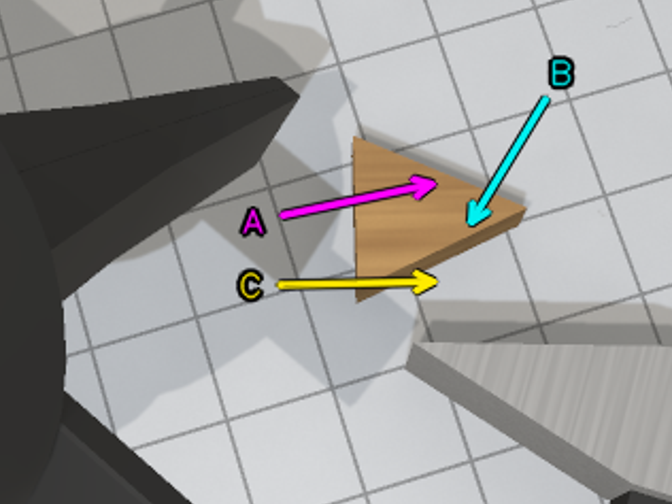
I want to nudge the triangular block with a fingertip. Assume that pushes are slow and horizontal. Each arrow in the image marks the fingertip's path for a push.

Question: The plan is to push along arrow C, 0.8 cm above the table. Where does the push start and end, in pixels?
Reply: From (280, 284) to (433, 281)

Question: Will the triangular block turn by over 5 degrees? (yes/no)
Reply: yes
